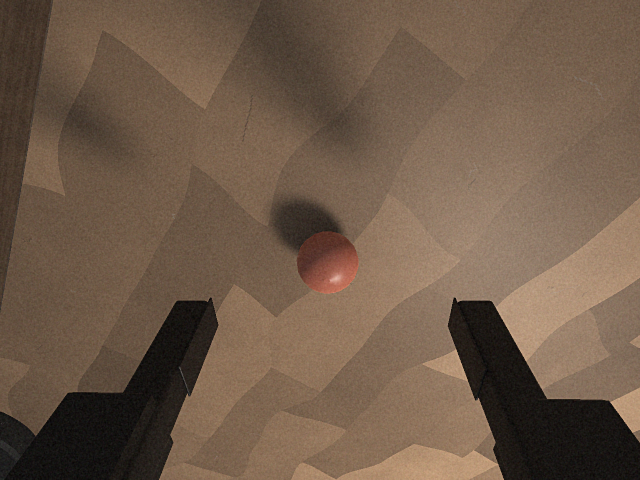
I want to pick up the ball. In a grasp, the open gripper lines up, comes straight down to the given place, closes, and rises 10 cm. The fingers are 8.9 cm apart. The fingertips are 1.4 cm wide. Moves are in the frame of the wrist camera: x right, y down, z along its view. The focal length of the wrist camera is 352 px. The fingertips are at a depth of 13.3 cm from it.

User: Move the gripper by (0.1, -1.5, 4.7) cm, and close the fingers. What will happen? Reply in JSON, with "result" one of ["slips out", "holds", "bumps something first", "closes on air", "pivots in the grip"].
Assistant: {"result": "holds"}

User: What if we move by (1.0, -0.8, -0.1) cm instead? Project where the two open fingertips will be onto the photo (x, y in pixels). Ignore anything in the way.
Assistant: (240, 290) and (478, 290)

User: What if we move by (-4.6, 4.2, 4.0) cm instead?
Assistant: (147, 379) and (326, 381)

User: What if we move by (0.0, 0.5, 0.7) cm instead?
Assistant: (220, 319) and (444, 320)
